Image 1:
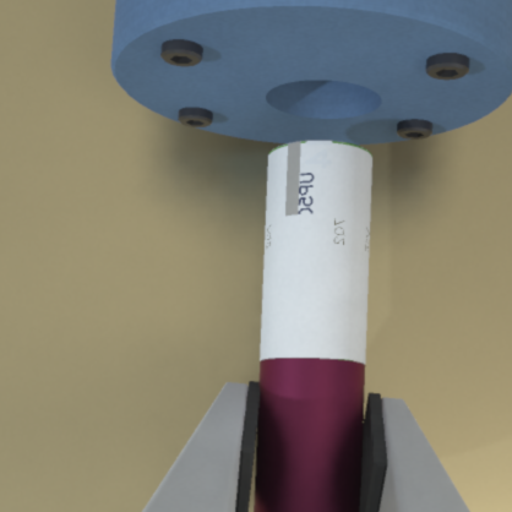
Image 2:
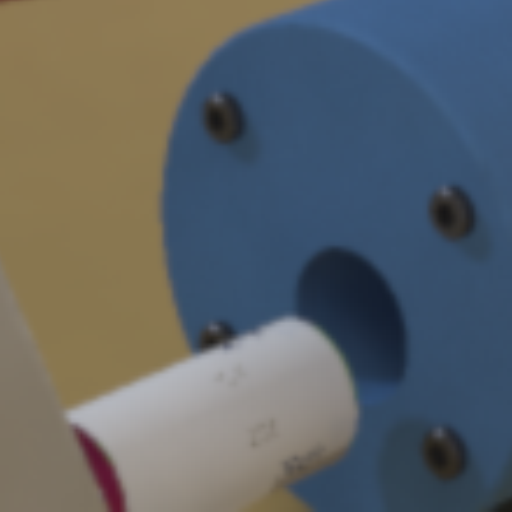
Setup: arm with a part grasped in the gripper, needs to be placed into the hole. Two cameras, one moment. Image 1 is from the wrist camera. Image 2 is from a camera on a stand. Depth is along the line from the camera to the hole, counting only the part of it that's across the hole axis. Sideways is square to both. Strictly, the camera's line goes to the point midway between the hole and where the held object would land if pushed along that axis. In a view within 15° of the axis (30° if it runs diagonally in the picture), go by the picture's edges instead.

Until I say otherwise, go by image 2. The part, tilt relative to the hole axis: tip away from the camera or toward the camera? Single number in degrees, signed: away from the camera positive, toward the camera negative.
+3
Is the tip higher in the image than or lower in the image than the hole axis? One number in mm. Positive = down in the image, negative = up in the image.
+4.9
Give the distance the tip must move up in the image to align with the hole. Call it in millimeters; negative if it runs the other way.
+4.9
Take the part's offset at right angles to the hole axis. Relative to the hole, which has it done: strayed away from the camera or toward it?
away
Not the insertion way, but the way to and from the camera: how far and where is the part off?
3.0 mm too far from the camera
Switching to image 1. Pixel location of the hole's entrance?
(323, 100)
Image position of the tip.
(320, 155)
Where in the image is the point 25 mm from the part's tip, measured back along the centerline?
(314, 294)
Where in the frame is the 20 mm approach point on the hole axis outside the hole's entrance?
(315, 215)
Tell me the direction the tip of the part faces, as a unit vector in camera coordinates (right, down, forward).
[0.05, -1.00, 0.07]
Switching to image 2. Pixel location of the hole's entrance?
(351, 325)
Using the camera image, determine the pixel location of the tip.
(305, 391)
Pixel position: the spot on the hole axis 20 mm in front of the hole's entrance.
(229, 382)
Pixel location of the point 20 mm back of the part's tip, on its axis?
(183, 447)
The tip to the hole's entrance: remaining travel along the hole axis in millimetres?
7.9 mm
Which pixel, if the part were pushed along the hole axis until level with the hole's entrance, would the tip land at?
(352, 369)
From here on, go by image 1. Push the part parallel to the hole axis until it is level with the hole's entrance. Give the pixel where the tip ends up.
(323, 111)
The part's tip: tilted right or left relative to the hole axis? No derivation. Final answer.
left
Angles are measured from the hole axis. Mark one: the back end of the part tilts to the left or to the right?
right
